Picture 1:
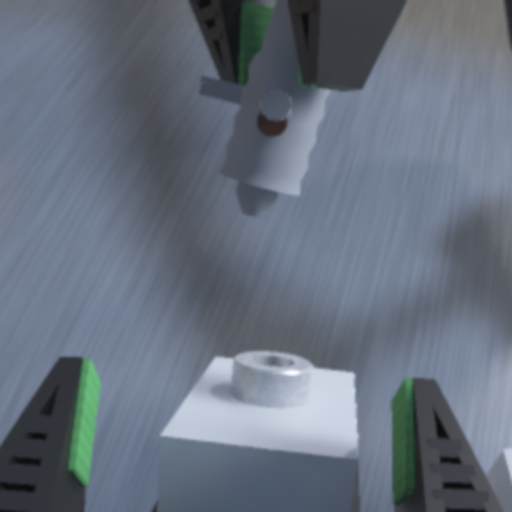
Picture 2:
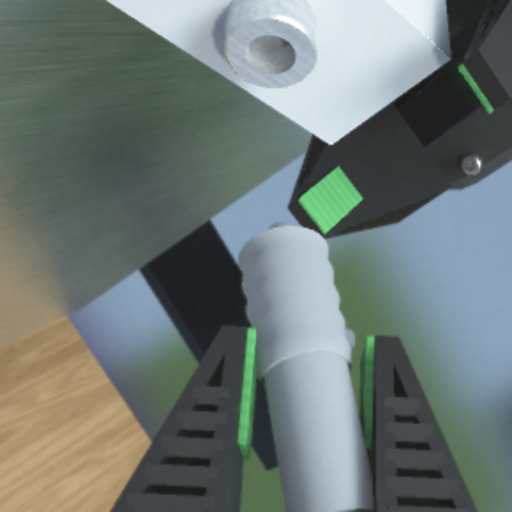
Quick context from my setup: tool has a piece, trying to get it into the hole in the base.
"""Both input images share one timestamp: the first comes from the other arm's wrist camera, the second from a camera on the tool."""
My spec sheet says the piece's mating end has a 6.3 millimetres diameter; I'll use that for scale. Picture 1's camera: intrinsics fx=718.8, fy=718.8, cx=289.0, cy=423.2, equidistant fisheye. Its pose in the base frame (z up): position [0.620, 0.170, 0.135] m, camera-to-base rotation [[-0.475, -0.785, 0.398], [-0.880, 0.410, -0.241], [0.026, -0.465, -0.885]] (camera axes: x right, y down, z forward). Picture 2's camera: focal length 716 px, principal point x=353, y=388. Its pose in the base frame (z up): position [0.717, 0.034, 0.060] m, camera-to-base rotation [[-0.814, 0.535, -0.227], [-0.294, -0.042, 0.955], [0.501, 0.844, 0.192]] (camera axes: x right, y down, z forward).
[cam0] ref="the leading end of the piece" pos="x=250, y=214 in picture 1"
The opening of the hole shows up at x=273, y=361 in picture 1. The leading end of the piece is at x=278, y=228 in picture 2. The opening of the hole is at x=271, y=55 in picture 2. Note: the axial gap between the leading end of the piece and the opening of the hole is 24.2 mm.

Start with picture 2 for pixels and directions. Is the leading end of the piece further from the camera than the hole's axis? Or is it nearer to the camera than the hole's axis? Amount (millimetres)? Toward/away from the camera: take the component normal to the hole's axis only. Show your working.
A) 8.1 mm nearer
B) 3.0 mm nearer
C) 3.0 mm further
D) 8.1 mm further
Picture 2: leading end at x=278, y=228, hole at x=271, y=55
Picture 1: leading end at x=250, y=214, hole at x=273, y=361
Let g be the gap along the axis, d the offset away from picture 2's camera, and s the offset to the right in picture 2
s ≈ 1.5 mm
In picture 2 it looks 22.5 mm out along the axis: 0.69 g + 0.72 d - 0.01 s = 22.5
In picture 1 it looks 22.0 mm out along the axis: 0.97 g - 0.14 d - 0.2 s = 22.0
Solving: g = 24.2 mm, d = 8.1 mm
Final answer: D
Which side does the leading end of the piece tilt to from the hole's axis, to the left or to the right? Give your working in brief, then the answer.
Leading end at x=278, y=228
30 mm back along its center line: x=314, y=414
If it were straight, that would be at x=275, y=426
The difference has a component of 37.4 px to the right
At about 7.9 px/mm, that's 37.4 / 7.9 = 4.7 mm
Its rear end leans asin(4.7 / 30) = 9° that way, so its leading end points to the left
Final answer: Left
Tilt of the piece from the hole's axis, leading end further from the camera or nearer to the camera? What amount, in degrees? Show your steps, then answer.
If it were straight, the piece would be seen about 56° from end-on
It's seen about 50° from end-on
Its rear end leans 56 - 50 = 6° nearer to the camera, so its leading end points further from the camera
Final answer: 6 degrees further
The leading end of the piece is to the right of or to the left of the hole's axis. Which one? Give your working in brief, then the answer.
Leading end at x=278, y=228, hole at x=271, y=55
Gap along the axis ≈ 24.2 mm
Pushed straight in, it lands at x=280, y=97
Its miss has a component of 9.8 px to the right
Scale that way ≈ 6.68 px/mm
Offset = 9.8 / 6.68 = 1.5 mm
Final answer: Right
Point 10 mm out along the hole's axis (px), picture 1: x=279, y=302
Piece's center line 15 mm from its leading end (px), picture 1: x=277, y=121
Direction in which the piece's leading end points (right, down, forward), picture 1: [-0.28, 0.88, 0.38]
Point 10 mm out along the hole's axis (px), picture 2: x=269, y=109
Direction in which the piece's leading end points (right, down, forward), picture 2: [-0.20, -0.88, 0.44]
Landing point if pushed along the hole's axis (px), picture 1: x=236, y=366
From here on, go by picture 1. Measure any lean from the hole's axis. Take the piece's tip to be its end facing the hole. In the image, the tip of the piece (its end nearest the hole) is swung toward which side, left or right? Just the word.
left
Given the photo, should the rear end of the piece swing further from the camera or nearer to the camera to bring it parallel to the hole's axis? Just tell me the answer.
Further
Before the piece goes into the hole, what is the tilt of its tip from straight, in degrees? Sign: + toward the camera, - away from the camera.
-4°
